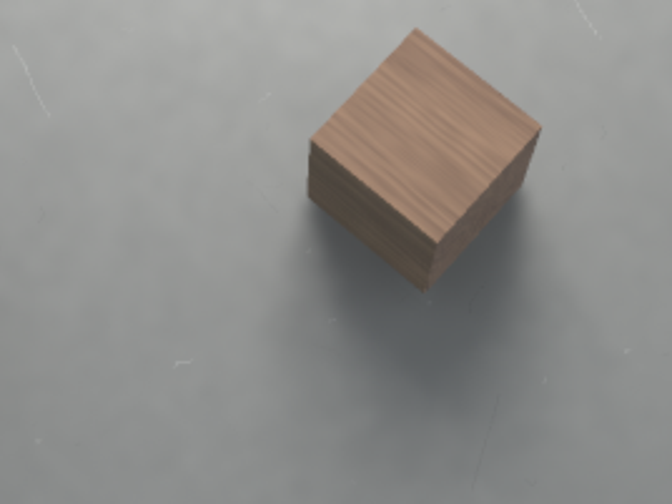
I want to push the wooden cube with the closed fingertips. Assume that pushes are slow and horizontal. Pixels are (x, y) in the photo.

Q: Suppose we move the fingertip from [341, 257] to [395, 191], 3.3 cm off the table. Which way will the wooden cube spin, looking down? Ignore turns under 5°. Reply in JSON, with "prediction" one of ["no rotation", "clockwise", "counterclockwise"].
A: {"prediction": "no rotation"}
